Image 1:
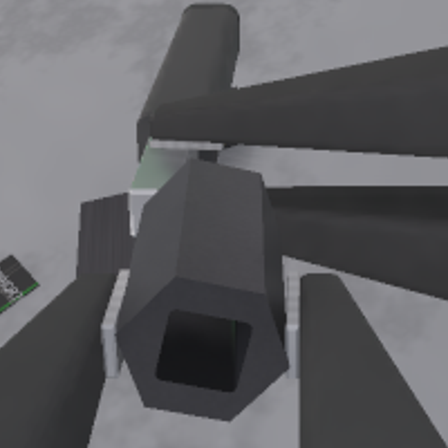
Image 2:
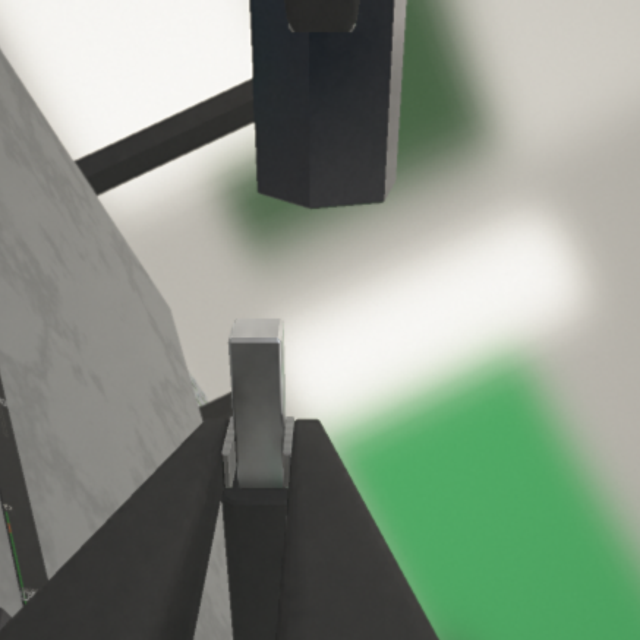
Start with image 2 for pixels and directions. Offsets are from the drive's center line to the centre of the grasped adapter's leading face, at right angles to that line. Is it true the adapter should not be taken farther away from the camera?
No
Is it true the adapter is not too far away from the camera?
Yes
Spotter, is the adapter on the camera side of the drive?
Yes
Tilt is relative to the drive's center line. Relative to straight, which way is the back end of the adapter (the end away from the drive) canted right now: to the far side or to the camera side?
Camera side
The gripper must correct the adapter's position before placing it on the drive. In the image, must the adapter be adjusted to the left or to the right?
To the left
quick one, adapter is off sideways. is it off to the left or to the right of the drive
to the right
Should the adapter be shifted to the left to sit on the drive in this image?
Yes
